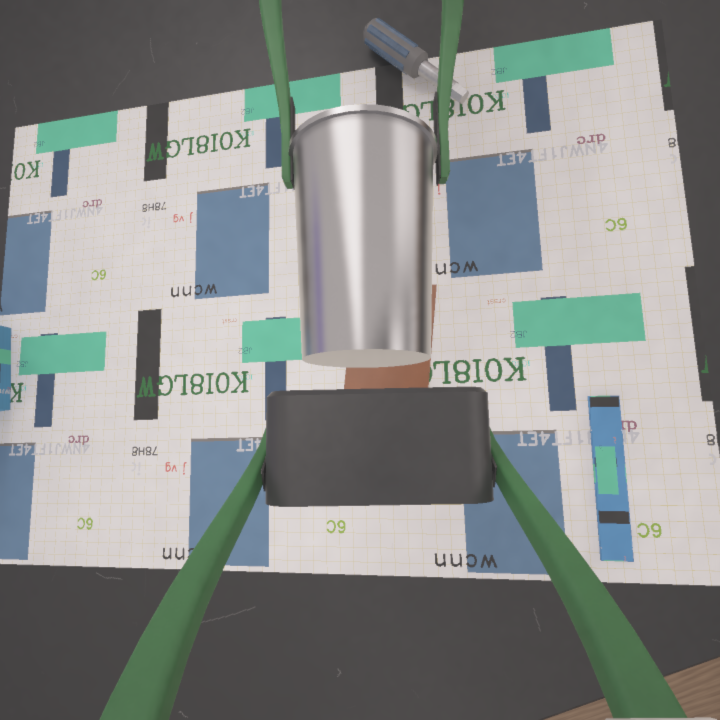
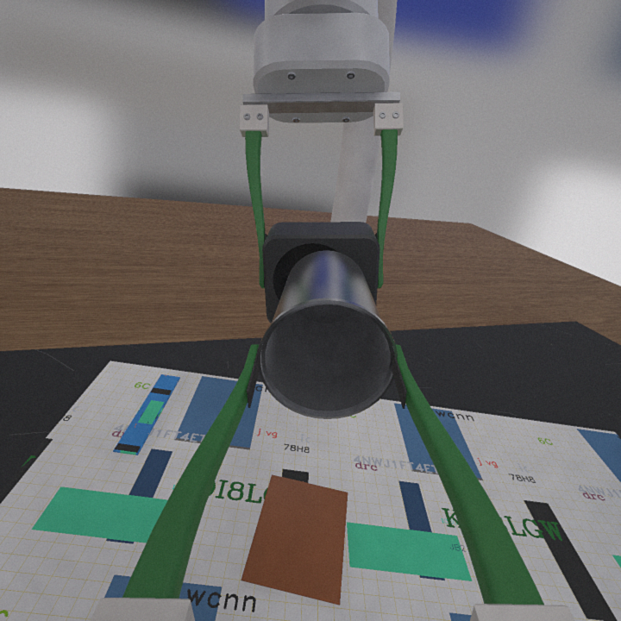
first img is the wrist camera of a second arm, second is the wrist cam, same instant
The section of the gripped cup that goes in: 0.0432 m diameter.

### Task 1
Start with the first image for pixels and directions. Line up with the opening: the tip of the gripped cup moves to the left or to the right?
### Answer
right
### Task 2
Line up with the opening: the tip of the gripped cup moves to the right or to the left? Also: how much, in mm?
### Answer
right, 7.5 mm
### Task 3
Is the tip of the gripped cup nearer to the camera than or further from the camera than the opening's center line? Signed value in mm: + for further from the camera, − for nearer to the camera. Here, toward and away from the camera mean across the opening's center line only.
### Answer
-0.8
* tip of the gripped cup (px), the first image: (366, 359)
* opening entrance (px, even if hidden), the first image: (389, 394)
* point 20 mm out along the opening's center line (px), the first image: (387, 335)
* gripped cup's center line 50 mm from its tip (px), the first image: (364, 219)
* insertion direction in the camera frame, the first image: [0.02, 0.99, -0.14]
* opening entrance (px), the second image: (312, 282)
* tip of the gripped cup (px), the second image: (326, 288)
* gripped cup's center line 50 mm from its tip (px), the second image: (326, 332)
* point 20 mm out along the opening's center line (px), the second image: (312, 295)
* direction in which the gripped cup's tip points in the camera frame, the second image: [0.03, -0.43, 0.90]
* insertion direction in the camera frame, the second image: [0.02, -0.43, 0.90]
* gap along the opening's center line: 11.8 mm
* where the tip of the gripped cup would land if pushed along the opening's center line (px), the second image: (325, 280)
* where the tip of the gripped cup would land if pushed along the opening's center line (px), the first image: (367, 394)
